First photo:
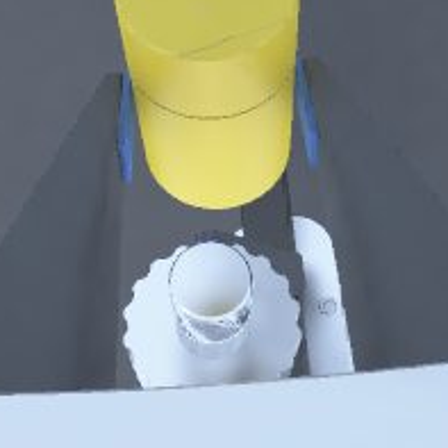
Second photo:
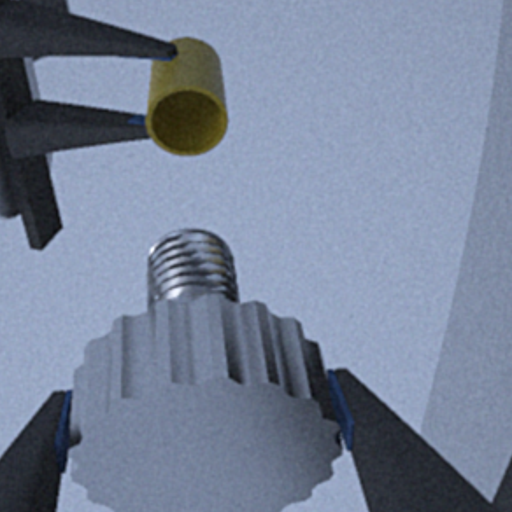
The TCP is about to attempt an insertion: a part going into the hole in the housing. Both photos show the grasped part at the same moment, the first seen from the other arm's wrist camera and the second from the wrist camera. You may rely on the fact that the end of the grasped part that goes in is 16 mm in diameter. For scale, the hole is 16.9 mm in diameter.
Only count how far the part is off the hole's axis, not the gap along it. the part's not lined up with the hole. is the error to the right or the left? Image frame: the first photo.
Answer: to the left
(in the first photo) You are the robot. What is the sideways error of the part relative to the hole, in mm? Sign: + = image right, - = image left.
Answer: -2.9 mm
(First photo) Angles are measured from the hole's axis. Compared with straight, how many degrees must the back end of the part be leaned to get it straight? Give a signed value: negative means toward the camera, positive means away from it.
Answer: -3°
